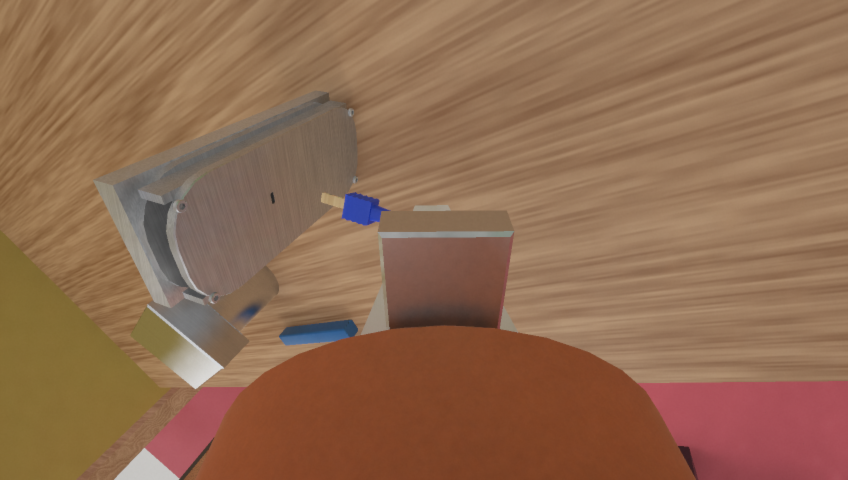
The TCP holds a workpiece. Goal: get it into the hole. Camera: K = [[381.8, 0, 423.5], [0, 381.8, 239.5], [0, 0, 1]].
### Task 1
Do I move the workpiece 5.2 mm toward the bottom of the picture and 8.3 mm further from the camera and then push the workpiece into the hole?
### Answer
Not yet. That move goes the wrong way. Swing the workpiece's tail end 3 degrees toward the top of the picture, pivoting on its tip. Turn it 21 degrees anticlockwise, as seen from its tail end. Move the workpiece 5.2 mm toward the bottom of the picture and 8.3 mm nearer to the camera. Then slide it straight in.
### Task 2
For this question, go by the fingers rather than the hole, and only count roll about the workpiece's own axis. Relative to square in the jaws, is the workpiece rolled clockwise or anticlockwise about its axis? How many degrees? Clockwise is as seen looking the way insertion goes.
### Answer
Unclear from this view: probably between 43 degrees clockwise and 9 degrees clockwise. A closer look or another angle would help.
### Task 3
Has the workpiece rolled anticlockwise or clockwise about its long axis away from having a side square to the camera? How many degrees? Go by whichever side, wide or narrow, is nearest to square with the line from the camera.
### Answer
Can't tell exactly from this view: probably between 1 degree clockwise and 33 degrees anticlockwise. A closer look or another angle would help.
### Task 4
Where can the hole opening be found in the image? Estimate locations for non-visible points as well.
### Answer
(272, 198)
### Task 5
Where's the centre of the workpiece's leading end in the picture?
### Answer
(322, 197)
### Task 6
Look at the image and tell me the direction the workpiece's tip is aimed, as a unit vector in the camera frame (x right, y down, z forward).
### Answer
[-0.93, -0.29, 0.23]
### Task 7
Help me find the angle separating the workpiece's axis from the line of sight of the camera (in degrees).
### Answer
61
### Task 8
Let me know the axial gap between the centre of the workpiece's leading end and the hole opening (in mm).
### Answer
16.4
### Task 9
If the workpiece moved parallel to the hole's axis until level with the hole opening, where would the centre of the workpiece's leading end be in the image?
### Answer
(288, 188)
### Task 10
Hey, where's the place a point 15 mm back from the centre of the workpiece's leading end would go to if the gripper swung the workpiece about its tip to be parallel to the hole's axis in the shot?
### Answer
(354, 205)
